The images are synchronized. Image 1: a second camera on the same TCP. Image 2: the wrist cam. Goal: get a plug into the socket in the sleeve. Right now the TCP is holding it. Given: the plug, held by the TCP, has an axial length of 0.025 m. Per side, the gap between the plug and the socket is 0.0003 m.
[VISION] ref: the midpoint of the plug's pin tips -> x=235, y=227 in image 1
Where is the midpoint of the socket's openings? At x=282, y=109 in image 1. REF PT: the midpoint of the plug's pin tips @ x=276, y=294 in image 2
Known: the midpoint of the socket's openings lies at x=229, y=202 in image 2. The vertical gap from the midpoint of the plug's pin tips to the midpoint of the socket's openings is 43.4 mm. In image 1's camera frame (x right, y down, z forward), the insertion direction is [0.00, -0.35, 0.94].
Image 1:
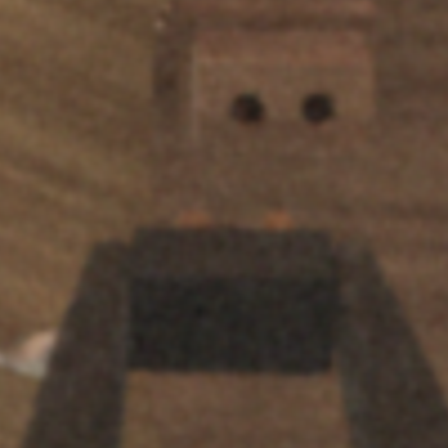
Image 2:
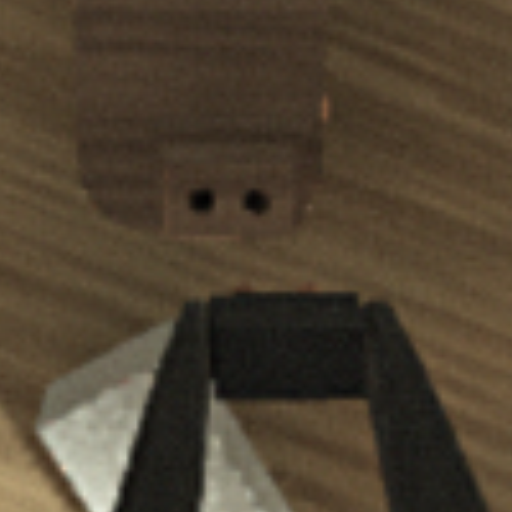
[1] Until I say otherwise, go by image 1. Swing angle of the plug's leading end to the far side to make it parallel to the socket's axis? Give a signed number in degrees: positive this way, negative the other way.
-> 0
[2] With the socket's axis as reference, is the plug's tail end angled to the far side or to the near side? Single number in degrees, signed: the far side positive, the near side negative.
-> 0
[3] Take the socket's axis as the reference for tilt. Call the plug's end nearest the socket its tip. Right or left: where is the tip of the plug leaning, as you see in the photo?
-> right
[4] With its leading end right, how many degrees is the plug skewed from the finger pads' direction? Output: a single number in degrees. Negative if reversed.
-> +3
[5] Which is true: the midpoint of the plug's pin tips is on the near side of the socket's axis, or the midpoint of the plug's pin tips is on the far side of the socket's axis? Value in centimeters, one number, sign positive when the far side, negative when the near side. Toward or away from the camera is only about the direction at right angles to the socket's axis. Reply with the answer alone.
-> -0.11
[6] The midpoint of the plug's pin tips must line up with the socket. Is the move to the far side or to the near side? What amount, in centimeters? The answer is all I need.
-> 0.11 cm to the far side
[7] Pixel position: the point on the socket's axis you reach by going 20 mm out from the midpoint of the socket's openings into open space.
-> x=291, y=159
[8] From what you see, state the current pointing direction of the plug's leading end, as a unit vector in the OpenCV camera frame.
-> [0.05, -0.36, 0.93]
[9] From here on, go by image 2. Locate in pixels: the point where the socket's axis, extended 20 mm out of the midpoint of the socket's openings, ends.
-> x=227, y=239
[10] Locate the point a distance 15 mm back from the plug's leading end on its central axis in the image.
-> x=284, y=333
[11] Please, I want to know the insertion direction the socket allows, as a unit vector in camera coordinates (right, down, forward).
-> [0.00, -0.35, 0.94]
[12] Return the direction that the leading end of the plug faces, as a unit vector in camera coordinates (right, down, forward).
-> [-0.05, -0.34, 0.94]
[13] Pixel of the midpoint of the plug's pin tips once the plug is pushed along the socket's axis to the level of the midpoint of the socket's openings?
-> x=271, y=204
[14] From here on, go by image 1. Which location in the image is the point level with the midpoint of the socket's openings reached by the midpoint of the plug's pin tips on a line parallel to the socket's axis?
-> x=226, y=107
